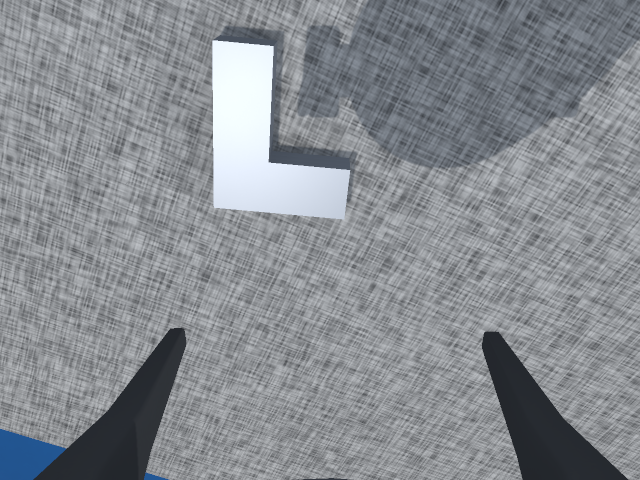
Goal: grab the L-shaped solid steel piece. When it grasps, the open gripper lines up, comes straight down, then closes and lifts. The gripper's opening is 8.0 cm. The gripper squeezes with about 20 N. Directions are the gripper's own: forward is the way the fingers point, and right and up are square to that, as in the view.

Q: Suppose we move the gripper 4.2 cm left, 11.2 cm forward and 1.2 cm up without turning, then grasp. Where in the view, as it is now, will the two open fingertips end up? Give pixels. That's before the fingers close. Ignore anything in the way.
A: (152, 156) and (330, 157)

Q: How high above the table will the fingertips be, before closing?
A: 2.3 cm

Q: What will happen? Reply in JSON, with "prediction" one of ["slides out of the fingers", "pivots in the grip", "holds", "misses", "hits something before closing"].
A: {"prediction": "misses"}
